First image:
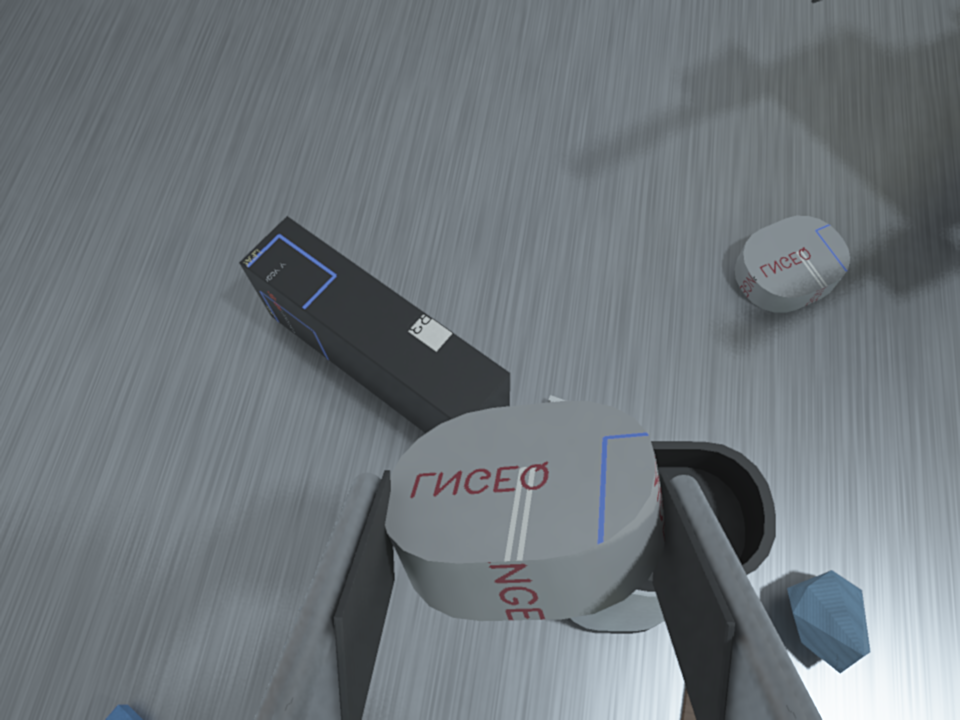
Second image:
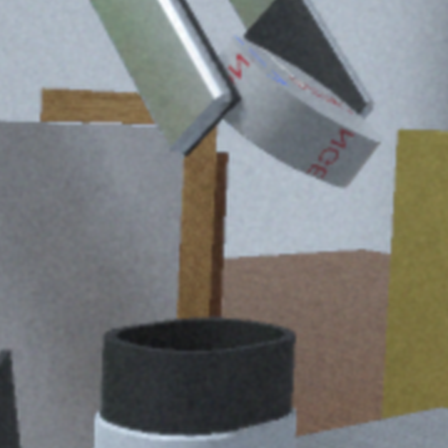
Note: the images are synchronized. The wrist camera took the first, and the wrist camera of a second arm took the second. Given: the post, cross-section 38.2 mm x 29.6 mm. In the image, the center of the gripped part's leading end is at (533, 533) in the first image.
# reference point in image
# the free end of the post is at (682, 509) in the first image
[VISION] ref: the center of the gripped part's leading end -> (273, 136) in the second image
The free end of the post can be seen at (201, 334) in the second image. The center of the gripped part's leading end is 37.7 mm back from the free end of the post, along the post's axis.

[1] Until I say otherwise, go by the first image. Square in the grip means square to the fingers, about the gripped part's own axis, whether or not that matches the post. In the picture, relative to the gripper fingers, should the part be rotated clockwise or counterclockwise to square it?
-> It should be rotated counterclockwise.
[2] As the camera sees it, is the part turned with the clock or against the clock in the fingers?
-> with
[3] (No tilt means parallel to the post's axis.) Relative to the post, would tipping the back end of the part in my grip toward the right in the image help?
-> Yes
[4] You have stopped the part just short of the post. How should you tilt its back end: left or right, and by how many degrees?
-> Right, 13°
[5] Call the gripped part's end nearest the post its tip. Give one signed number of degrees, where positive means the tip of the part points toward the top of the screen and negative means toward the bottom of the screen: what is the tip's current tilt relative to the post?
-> -31
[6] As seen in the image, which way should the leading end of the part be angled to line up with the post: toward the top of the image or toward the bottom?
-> top
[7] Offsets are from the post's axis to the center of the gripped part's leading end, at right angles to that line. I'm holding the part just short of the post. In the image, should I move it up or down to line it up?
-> up
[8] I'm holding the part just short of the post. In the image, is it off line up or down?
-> down
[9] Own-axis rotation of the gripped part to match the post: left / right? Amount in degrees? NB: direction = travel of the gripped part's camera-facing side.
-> 4° right
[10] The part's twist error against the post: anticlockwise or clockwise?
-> The twist error is clockwise.
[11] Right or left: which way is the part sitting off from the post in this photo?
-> left
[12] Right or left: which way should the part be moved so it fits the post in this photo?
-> right
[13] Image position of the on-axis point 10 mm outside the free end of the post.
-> (693, 497)
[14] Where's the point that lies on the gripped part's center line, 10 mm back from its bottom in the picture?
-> (519, 488)
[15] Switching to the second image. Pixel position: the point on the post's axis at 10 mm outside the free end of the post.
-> (204, 282)
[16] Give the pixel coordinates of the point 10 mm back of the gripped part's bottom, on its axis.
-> (300, 100)
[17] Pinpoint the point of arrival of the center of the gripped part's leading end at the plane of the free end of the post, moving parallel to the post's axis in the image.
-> (265, 307)
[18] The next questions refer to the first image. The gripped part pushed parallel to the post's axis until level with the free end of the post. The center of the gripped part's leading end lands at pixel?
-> (526, 569)
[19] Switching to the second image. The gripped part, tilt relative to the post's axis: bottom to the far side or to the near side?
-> Far side
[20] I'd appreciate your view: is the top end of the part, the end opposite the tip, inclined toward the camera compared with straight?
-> Yes
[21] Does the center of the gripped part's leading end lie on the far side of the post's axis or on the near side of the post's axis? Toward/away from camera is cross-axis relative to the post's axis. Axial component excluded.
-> Far side
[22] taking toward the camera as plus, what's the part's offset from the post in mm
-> -33 mm
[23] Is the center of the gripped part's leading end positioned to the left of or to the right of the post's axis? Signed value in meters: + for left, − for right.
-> -0.013
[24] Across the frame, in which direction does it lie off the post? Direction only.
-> right
